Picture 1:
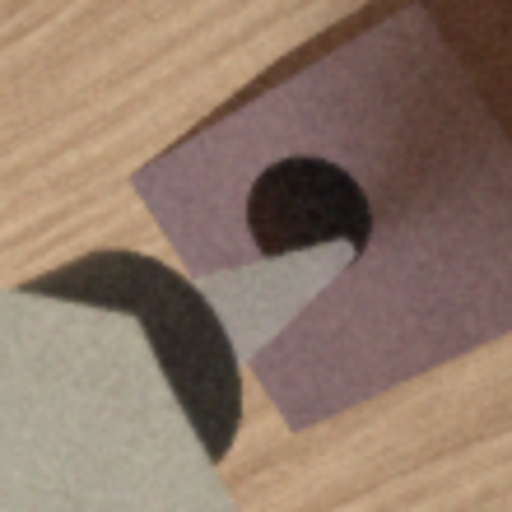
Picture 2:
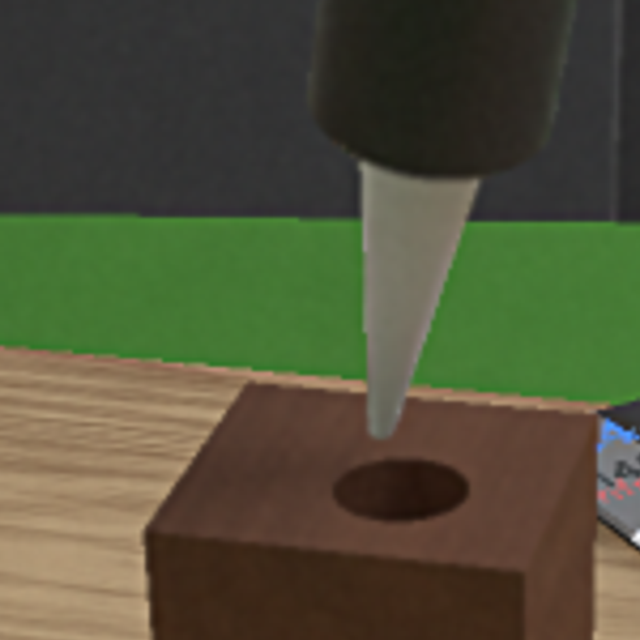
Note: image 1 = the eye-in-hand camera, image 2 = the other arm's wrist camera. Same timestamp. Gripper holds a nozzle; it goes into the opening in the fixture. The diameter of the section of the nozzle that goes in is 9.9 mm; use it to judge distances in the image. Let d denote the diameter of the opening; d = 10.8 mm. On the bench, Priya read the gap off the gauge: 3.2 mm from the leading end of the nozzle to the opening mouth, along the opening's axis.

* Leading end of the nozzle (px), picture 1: (344, 251)
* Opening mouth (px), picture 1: (308, 217)
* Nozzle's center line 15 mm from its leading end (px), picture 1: (243, 308)
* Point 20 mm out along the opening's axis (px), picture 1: (228, 303)
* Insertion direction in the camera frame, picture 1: [0.44, -0.35, 0.83]
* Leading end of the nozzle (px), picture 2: (380, 431)
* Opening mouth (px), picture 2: (401, 489)
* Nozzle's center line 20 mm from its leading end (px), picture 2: (413, 214)
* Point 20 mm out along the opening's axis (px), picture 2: (396, 249)
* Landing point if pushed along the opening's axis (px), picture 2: (381, 467)
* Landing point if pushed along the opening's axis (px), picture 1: (355, 238)
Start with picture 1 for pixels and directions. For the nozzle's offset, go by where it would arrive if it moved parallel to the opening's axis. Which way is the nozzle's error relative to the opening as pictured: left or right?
Right
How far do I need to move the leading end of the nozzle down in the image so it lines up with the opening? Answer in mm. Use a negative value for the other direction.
-1.2
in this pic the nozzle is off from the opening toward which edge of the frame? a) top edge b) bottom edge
b
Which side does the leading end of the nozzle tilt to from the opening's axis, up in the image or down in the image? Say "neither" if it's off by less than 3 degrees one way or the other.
neither
